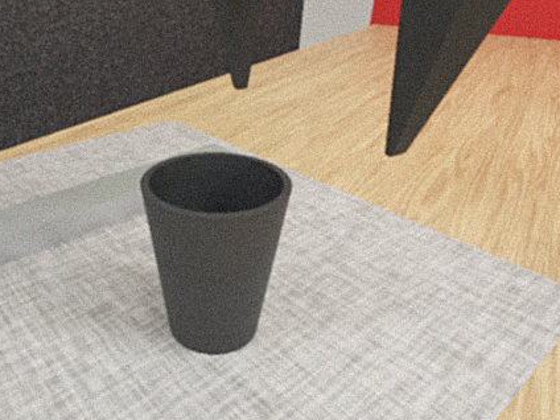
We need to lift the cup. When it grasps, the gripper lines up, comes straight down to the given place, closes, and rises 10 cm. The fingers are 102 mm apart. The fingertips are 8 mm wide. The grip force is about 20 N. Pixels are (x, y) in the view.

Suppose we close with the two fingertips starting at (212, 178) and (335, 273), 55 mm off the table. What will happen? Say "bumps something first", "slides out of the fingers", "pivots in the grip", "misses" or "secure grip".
slides out of the fingers
